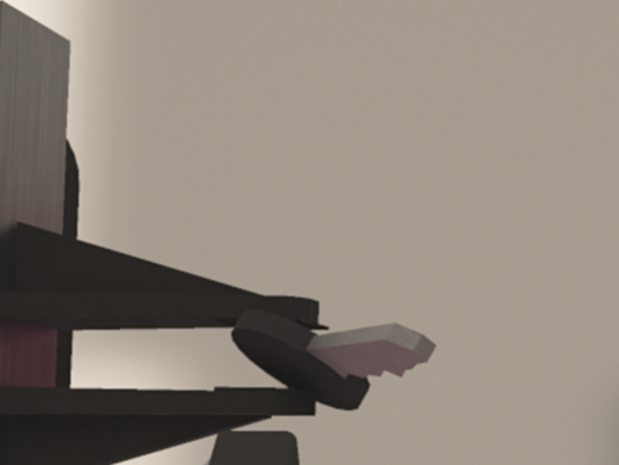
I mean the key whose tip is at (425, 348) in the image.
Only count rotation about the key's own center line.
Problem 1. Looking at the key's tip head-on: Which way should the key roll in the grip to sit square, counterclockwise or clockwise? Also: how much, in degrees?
Counterclockwise, 31 degrees
